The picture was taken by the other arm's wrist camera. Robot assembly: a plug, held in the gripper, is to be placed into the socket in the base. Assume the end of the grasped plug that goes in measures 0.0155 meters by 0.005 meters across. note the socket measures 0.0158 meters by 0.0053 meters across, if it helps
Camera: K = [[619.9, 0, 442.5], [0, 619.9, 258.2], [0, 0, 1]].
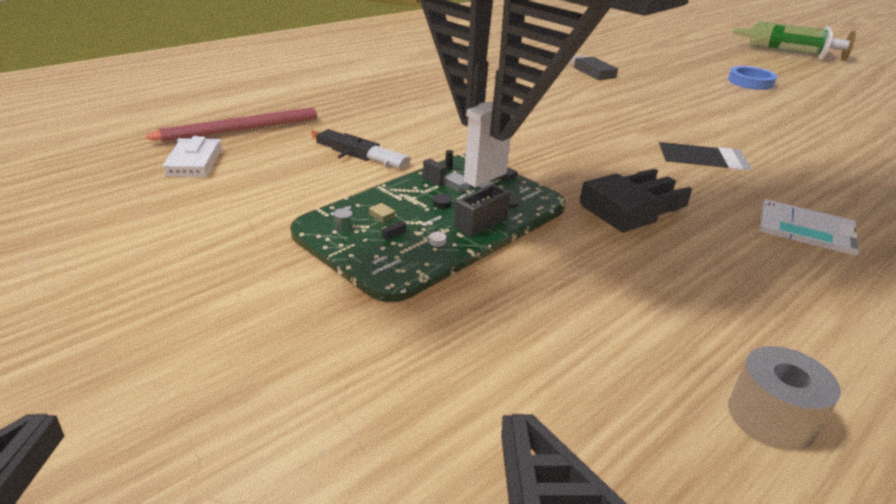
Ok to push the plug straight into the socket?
Yes. It's lined up and straight, so slide it straight in.
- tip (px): (485, 177)
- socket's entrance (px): (483, 195)
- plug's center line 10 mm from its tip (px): (488, 149)
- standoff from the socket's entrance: 6.7 mm
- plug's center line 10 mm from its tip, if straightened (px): (488, 149)
